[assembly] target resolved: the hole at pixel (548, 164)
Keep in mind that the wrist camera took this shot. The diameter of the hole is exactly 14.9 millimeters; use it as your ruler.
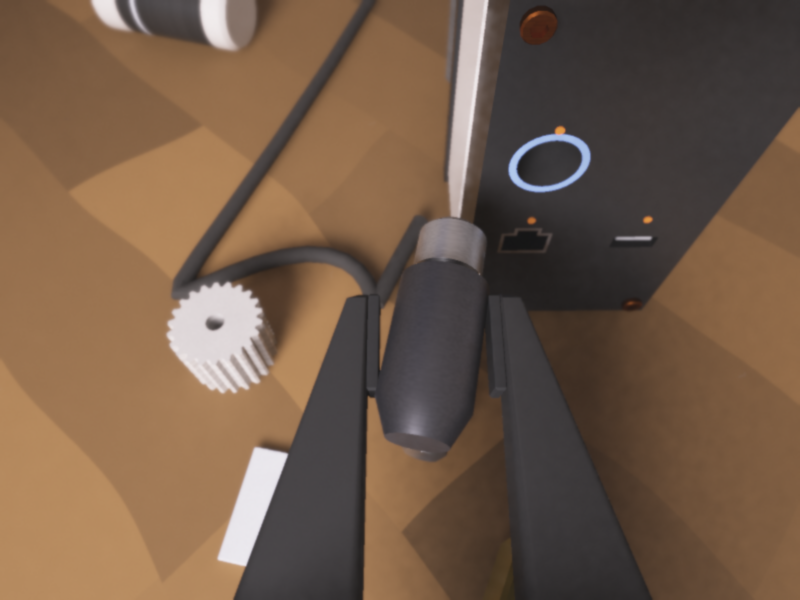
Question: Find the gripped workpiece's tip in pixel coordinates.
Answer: [454, 231]

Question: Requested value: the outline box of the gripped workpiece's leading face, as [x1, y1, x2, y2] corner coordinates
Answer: [431, 216, 477, 244]

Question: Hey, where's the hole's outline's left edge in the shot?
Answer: [516, 170]

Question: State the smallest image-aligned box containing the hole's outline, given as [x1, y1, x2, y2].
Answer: [516, 140, 582, 186]

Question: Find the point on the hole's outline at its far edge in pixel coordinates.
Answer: [549, 186]

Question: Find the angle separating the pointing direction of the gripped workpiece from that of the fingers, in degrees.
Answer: 12°

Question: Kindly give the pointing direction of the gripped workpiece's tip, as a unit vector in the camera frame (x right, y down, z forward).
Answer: [0.19, -0.87, 0.45]

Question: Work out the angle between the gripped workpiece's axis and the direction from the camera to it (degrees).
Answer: 55°

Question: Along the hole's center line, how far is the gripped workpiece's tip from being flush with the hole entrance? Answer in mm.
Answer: 17.1 mm

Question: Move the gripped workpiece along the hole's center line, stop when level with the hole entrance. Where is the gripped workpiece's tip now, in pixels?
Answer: [450, 172]

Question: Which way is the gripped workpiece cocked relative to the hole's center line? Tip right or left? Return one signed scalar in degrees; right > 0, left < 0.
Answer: 11

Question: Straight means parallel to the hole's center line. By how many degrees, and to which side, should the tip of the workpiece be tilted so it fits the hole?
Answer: 11° to the left

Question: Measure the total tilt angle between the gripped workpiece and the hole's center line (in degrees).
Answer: 11°
